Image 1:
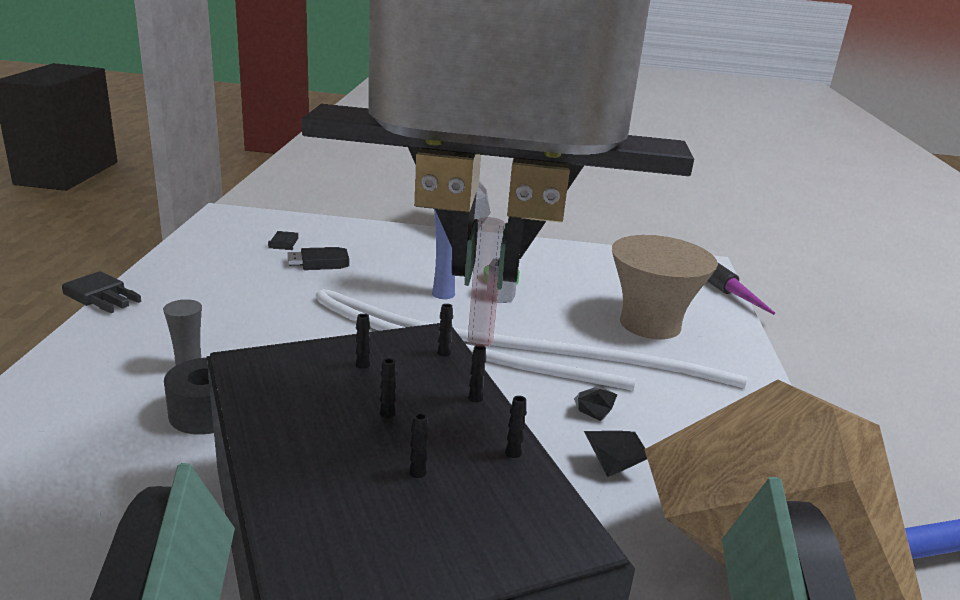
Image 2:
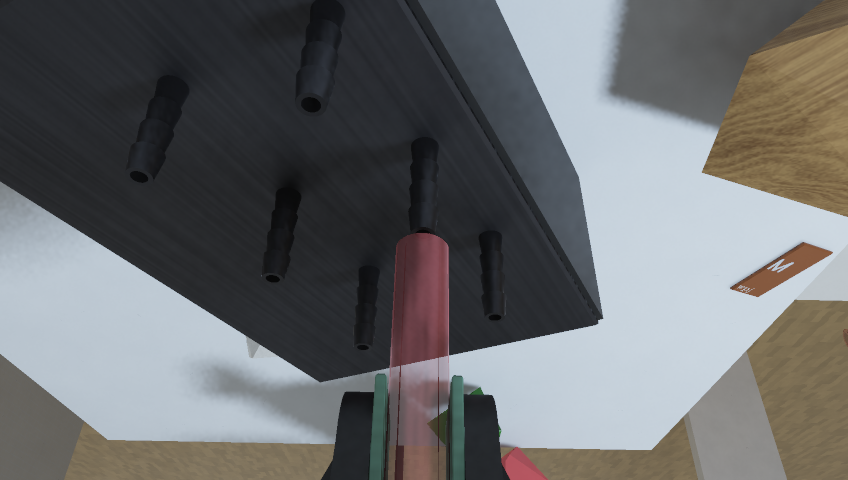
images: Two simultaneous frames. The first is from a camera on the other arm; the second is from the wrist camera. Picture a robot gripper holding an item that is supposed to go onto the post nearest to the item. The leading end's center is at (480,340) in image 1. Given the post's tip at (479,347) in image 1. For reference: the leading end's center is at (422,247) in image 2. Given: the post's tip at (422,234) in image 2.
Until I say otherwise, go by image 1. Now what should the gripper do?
It's lined up and straight, so push it straight on.

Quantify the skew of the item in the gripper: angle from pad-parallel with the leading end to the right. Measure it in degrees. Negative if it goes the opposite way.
0
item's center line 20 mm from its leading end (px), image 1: (484,289)
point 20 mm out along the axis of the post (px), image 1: (484,297)
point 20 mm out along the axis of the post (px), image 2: (420,336)
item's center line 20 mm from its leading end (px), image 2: (419,353)
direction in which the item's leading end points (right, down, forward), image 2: [0.02, -0.81, 0.59]
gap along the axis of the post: 2.9 mm
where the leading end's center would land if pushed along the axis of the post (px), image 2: (422,233)
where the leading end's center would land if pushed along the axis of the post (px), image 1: (479,347)

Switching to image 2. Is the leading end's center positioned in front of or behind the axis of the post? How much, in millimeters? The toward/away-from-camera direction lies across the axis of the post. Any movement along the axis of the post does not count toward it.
0.1 mm in front
